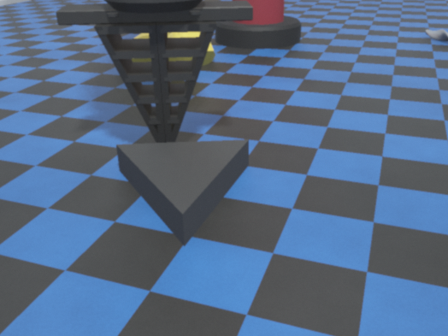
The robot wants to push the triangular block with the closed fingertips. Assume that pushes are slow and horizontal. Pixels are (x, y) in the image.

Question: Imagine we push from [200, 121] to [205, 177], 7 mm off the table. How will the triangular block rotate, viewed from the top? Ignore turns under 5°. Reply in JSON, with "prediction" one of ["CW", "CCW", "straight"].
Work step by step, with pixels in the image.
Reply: In the image, it goes mostly down.
The center of mass is at [183, 175].
The push's line passes right of the center of mass.
Pushing down, right of the center of mass, turns it clockwise.
Answer: {"prediction": "CW"}
